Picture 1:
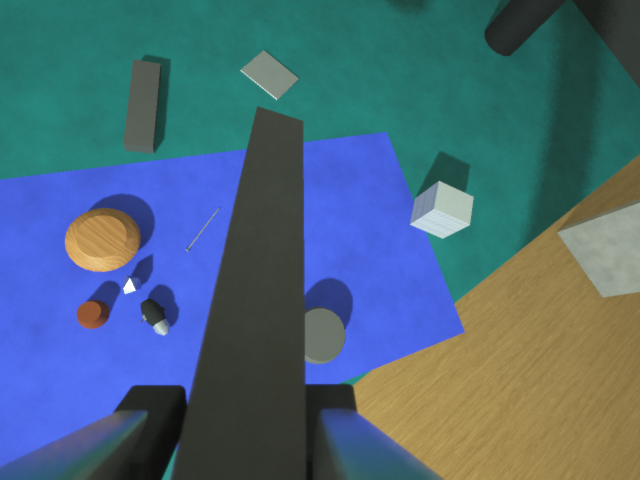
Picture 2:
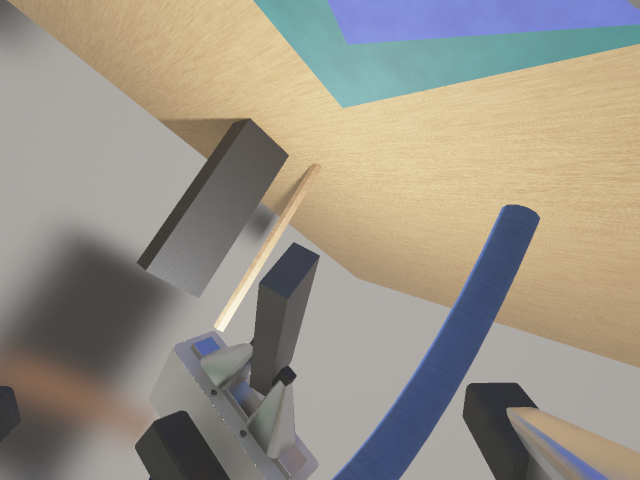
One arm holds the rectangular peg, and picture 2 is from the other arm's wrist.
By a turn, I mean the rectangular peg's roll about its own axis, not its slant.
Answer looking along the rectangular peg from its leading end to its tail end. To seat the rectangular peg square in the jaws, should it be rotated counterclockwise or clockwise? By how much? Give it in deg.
19 degrees clockwise
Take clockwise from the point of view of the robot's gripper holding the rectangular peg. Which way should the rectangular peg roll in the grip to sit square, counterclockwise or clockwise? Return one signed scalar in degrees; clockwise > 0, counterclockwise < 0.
-19
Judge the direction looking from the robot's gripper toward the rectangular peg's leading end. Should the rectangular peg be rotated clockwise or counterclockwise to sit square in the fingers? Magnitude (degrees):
19 degrees counterclockwise
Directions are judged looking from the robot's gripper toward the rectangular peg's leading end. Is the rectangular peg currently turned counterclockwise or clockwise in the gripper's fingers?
Clockwise
